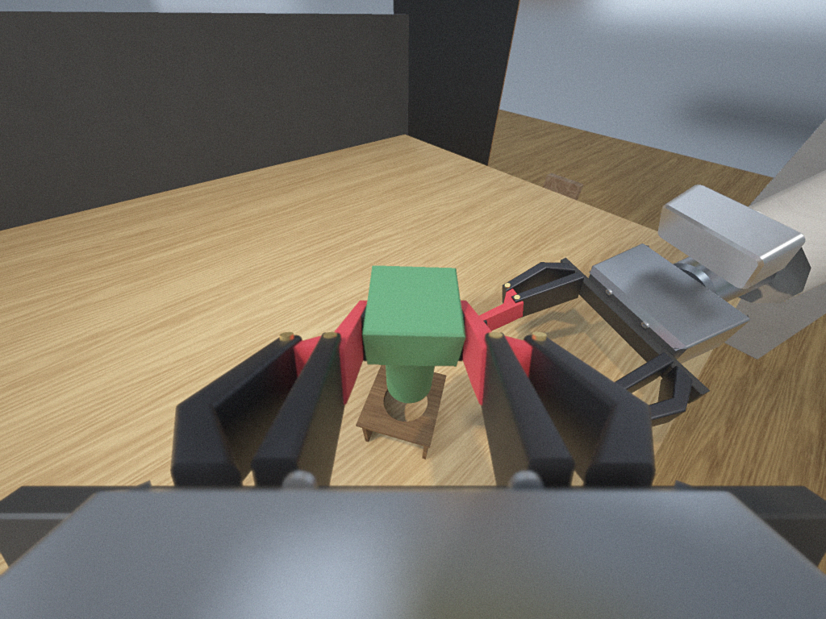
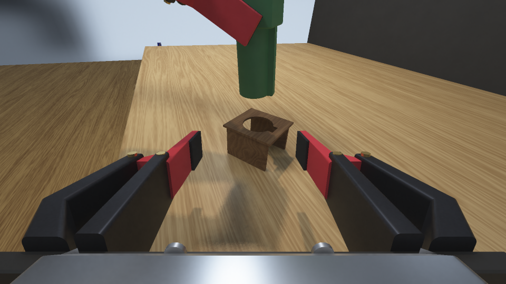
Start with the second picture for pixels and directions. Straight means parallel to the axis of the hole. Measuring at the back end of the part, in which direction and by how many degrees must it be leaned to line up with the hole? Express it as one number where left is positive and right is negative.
-4°

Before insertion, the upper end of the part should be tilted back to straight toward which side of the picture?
Right

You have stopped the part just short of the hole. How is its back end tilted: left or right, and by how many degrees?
Left, 4°

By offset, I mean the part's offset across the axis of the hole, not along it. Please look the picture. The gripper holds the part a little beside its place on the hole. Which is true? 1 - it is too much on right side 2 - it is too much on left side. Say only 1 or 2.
2

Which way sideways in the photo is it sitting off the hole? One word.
left

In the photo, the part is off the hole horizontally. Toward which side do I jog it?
The right side

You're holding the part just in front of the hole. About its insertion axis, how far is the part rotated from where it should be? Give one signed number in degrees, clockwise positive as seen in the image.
-16°
